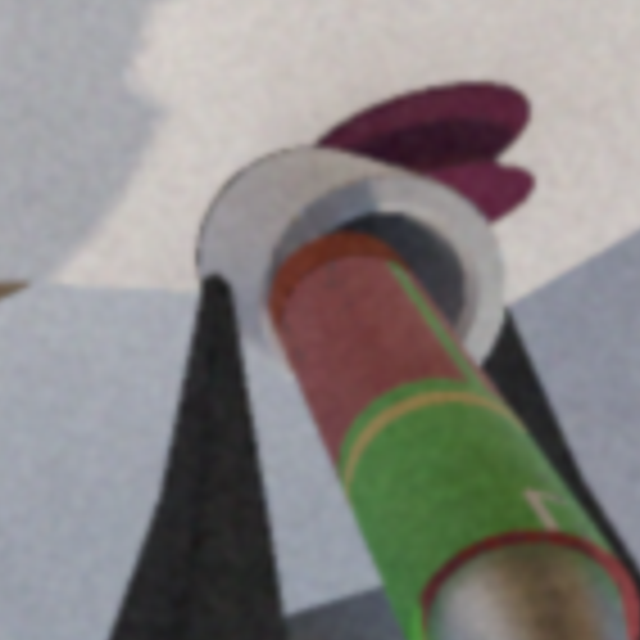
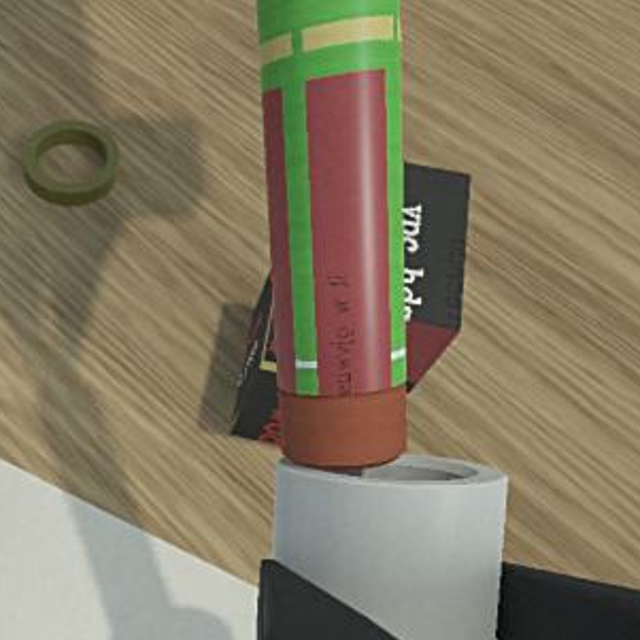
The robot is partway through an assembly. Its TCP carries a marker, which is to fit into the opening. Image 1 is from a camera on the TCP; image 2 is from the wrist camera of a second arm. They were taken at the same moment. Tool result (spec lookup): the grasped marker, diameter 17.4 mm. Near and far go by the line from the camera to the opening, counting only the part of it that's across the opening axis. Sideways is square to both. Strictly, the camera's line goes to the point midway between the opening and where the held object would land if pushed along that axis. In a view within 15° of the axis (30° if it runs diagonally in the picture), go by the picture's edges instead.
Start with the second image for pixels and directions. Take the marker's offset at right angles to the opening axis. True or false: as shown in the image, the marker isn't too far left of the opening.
False

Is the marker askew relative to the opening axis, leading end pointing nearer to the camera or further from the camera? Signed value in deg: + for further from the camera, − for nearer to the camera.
9

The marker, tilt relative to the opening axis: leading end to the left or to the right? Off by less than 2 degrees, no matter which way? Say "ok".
Right

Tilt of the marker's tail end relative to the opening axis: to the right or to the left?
Left
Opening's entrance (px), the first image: (384, 296)
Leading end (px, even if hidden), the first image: (339, 297)
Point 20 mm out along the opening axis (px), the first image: (439, 327)
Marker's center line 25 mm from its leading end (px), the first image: (378, 366)
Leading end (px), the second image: (342, 454)
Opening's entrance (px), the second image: (386, 466)
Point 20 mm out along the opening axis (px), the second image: (394, 329)
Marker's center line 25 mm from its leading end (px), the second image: (336, 285)
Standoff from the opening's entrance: 2 mm
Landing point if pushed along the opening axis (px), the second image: (342, 464)
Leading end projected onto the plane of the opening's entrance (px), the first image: (335, 295)

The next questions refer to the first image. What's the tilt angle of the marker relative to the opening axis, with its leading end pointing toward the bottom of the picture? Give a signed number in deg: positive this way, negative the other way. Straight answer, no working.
-10

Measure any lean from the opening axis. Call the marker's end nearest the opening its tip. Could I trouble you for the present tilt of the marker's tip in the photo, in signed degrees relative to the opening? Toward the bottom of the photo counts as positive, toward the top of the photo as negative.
-10°
